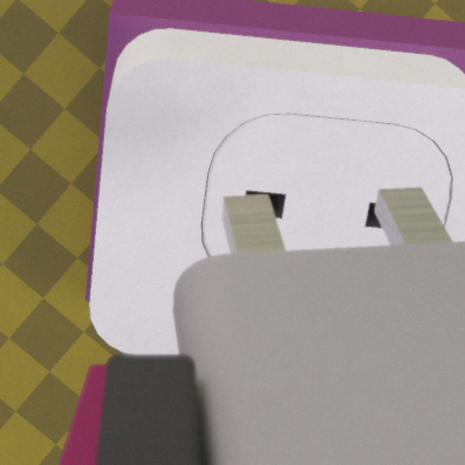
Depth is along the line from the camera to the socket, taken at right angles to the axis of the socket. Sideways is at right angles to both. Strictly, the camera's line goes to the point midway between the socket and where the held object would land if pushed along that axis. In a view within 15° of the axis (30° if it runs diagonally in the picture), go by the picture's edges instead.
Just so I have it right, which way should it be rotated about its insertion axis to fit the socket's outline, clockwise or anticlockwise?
Clockwise
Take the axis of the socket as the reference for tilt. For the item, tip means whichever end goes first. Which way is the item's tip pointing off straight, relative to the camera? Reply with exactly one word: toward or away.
toward
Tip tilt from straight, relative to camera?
13° toward the camera.
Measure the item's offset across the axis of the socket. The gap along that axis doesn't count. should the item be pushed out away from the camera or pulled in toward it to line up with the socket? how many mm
pushed out away from the camera, 16.5 mm
